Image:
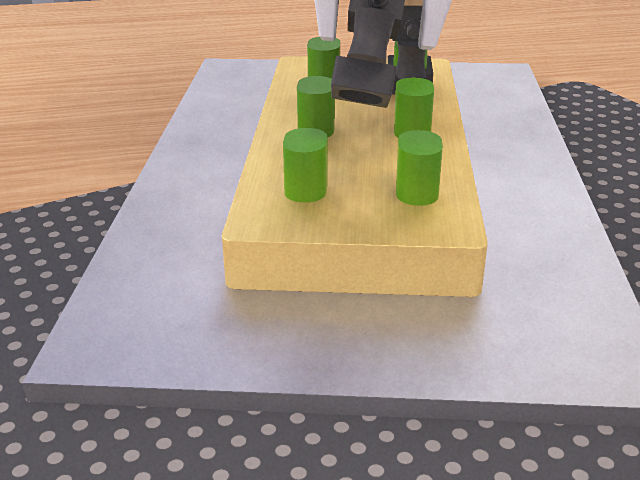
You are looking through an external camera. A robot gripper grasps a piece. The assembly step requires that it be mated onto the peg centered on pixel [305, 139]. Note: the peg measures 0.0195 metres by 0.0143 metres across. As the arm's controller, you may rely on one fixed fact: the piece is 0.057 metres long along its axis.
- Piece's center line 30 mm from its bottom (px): (376, 6)

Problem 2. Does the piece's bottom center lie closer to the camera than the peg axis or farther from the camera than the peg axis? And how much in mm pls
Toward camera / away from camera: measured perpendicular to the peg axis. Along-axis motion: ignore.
Farther, 5.4 mm

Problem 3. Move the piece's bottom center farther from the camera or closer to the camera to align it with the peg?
Closer
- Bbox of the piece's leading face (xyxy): [330, 84, 391, 108]
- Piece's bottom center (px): (360, 97)
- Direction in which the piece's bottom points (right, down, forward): [-0.18, 0.98, 0.00]

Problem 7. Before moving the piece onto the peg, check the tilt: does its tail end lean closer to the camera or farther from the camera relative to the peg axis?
Farther
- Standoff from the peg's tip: 12.8 mm

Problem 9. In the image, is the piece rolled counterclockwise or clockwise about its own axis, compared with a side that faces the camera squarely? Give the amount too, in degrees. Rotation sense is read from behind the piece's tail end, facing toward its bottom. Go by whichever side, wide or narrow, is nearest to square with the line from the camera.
0°
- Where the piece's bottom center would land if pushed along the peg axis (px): (359, 133)

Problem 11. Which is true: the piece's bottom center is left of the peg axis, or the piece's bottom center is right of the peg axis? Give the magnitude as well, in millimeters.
Right, 18.1 mm

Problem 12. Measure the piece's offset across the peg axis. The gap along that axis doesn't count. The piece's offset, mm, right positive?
18.1 mm

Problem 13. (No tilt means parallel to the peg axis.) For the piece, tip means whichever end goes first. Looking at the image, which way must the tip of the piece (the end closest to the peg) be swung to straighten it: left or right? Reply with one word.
right

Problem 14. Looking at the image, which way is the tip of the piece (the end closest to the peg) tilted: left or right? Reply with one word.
left
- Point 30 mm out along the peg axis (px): (303, 51)
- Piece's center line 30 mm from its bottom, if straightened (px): (362, 5)
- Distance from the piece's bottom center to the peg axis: 18.8 mm
